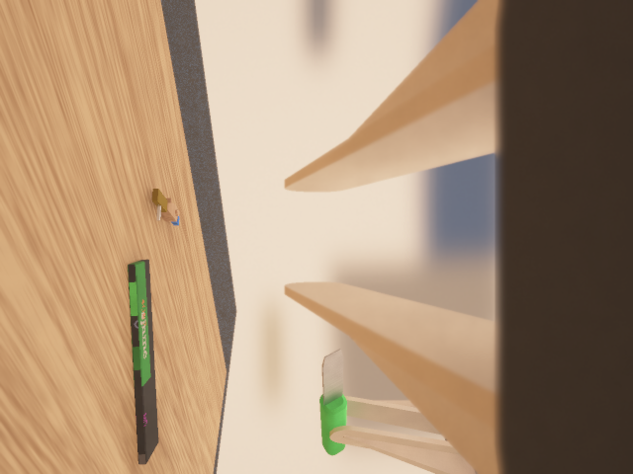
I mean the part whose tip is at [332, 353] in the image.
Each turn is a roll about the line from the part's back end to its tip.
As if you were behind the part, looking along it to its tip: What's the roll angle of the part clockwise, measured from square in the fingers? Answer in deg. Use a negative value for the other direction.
28
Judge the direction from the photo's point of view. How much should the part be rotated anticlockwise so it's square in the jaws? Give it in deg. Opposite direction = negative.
-28
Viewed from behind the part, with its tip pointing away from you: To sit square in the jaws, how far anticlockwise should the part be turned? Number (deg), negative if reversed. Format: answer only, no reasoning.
28
